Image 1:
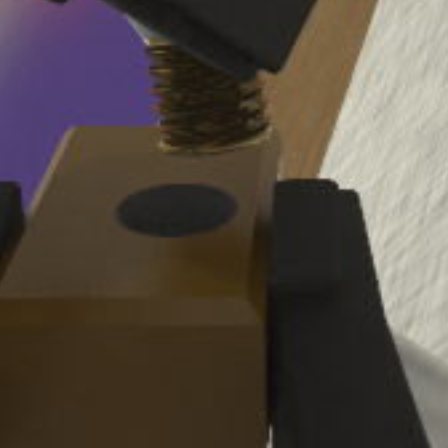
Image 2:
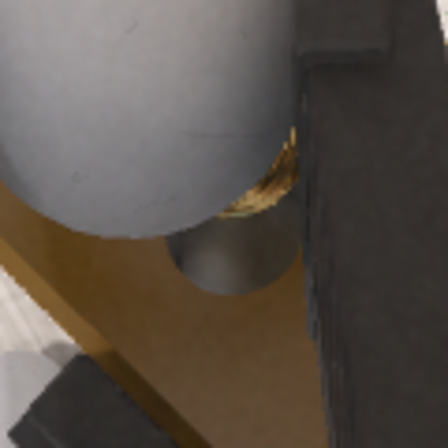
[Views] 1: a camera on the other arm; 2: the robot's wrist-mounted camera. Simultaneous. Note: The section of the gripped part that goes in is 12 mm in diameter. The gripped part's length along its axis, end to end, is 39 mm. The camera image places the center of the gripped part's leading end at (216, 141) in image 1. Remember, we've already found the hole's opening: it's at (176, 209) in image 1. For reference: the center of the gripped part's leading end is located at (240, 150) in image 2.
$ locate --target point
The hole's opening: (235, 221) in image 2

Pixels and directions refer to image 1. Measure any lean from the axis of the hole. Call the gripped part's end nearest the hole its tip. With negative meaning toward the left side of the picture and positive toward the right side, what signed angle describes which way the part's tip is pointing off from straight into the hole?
+6.5°
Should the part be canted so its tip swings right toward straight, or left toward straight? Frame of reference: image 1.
Left
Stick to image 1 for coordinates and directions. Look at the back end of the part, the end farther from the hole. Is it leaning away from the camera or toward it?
Away
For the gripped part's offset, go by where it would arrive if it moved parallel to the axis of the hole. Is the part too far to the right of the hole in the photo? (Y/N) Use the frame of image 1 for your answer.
Y
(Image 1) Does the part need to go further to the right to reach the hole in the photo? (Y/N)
N
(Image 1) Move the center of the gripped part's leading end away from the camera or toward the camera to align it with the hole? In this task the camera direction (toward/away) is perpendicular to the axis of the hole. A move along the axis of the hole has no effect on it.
toward
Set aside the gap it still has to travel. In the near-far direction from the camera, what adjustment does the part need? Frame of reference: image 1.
Move it nearer the camera.
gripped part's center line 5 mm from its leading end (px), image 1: (209, 93)
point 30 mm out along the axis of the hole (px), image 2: (197, 129)
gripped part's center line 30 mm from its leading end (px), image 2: (122, 45)
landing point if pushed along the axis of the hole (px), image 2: (247, 168)
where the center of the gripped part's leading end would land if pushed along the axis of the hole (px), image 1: (217, 198)
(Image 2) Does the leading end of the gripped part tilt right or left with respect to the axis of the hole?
right
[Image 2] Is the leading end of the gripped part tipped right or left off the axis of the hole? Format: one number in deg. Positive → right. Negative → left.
+11.4
